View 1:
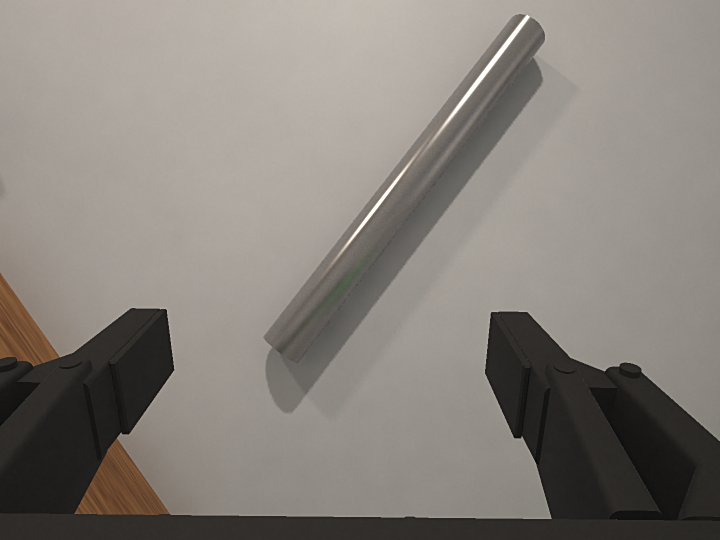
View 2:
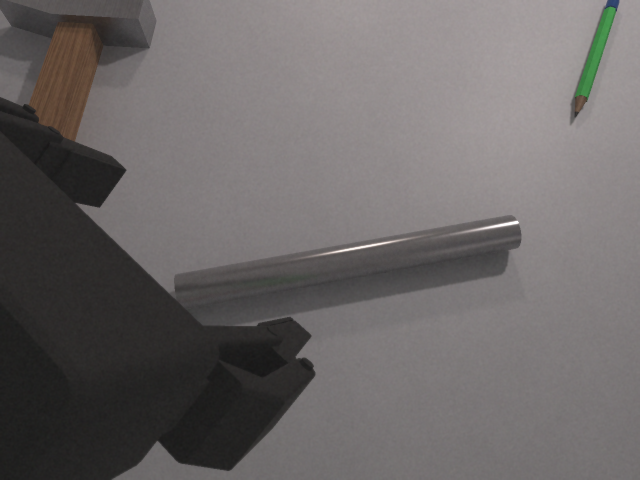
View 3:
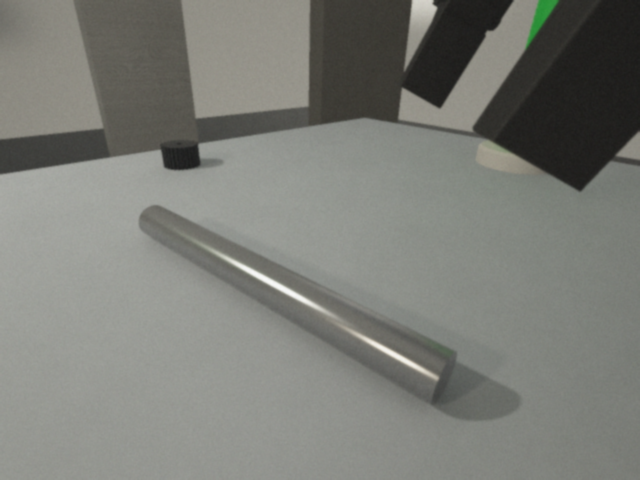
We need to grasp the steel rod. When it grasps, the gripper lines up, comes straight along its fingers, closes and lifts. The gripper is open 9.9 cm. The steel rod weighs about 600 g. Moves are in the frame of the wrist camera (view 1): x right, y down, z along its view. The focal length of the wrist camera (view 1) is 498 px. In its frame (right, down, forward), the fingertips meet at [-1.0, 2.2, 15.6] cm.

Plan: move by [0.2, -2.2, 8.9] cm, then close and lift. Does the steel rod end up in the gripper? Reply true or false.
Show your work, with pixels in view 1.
Open fingertips: [243, 270] and [445, 272]
Their height above the table: 1.4 cm
Way in: clear.
The fingers overlap it by 1.3 cm from their tips.
They meet a corner or a slope.
That's too steep for friction to hold.
Answer: false

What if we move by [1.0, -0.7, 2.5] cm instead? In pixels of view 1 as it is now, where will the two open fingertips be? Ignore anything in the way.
[223, 310] and [496, 313]

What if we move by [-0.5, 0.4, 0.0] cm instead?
[155, 351] and [471, 354]

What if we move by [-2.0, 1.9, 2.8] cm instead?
[145, 379] and [413, 382]

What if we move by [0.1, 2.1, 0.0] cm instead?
[173, 406] and [489, 409]
